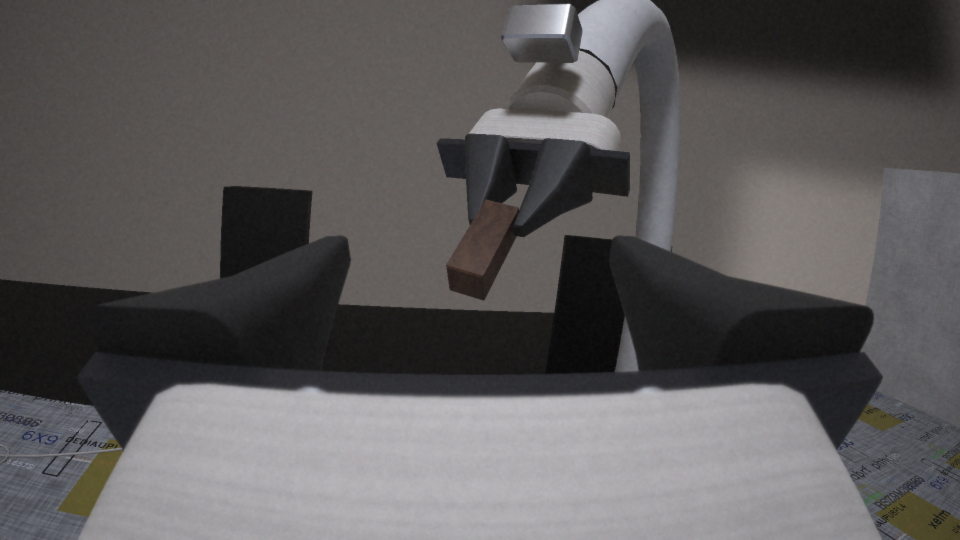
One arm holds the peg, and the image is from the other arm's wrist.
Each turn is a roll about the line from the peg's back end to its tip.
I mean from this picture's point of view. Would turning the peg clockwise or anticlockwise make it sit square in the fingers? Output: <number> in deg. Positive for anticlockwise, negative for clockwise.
9
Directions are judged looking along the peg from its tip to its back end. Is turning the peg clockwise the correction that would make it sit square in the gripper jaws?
No
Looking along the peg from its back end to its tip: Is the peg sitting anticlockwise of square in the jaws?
Yes
